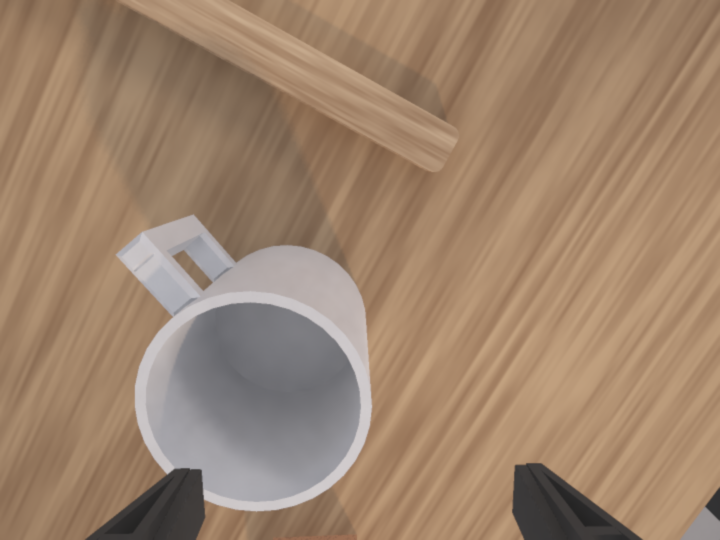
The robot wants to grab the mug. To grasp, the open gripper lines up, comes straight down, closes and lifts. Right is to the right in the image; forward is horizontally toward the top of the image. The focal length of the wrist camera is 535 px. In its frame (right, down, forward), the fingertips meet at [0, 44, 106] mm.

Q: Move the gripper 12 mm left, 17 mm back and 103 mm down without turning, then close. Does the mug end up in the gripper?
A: Yes.

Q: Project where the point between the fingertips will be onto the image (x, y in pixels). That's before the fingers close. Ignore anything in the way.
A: [326, 370]

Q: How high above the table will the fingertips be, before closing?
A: 53 mm

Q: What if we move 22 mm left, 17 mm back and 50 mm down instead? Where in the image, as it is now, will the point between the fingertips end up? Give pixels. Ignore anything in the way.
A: [283, 441]
